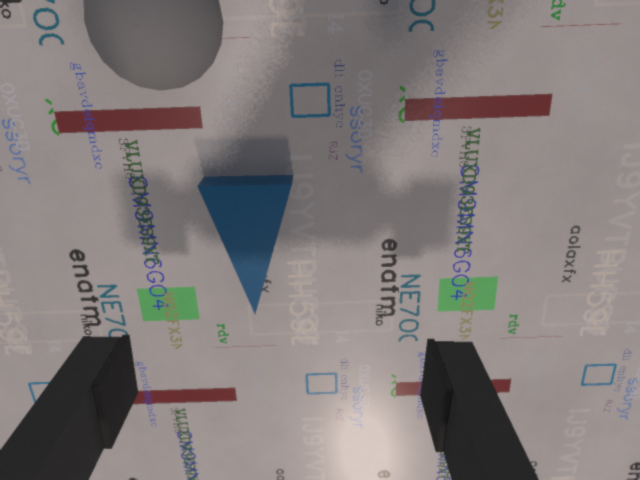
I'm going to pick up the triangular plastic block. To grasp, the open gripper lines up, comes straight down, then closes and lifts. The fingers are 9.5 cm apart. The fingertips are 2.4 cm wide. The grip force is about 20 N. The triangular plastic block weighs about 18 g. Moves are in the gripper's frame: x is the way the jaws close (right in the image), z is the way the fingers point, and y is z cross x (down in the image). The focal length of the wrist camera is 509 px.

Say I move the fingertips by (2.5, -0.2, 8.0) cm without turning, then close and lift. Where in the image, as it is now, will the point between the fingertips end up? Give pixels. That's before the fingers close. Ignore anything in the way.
(343, 256)

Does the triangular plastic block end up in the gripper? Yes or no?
No
